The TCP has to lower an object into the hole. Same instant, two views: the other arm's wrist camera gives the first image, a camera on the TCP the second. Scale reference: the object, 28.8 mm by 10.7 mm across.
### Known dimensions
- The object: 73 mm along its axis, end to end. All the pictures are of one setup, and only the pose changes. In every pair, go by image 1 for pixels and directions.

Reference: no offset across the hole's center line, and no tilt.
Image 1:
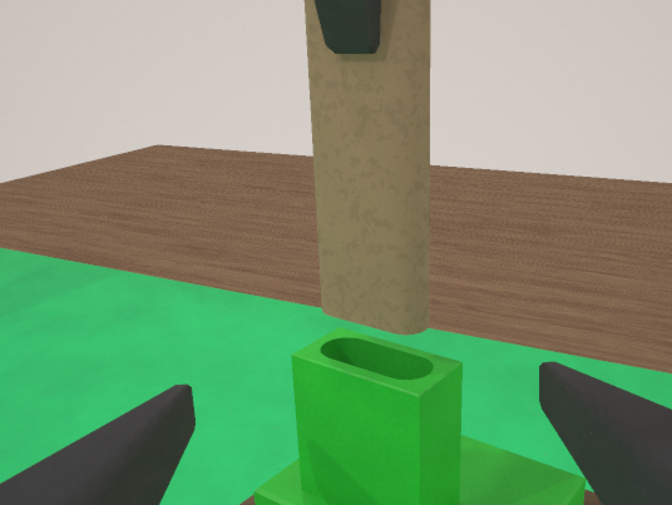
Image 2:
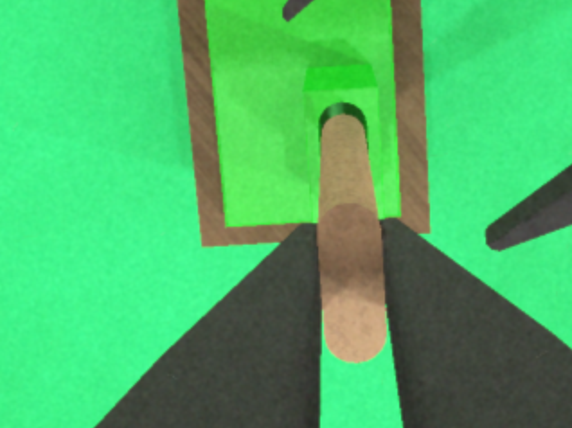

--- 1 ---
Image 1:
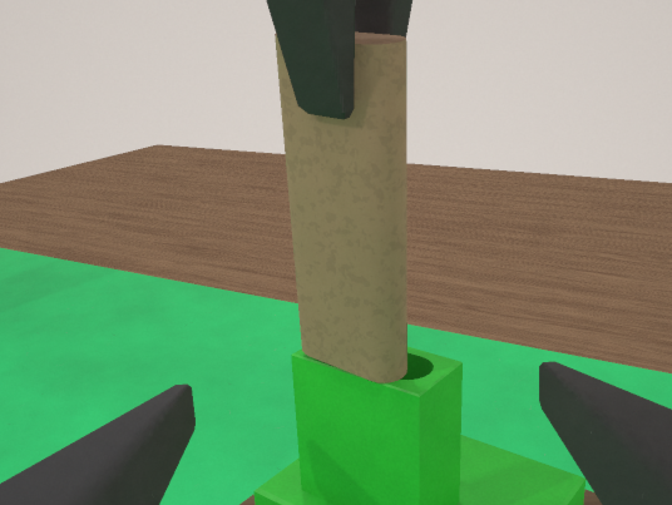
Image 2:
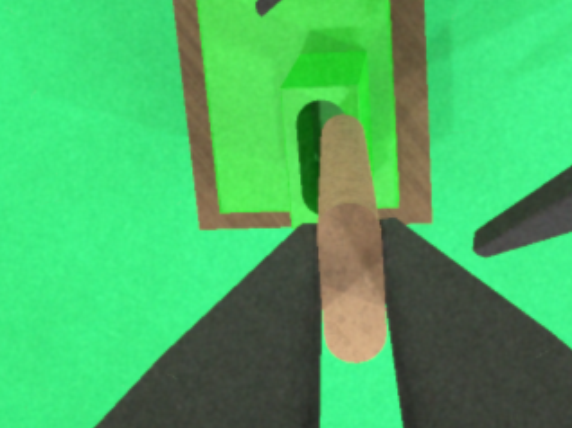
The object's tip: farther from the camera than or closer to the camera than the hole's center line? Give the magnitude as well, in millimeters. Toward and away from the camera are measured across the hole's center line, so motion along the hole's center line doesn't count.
closer, 2.5 mm
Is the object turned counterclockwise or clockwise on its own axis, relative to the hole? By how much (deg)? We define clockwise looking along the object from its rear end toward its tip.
0 deg
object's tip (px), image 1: (353,357)
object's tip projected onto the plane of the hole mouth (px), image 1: (353,362)
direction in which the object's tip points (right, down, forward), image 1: [0.04, 0.87, 0.48]
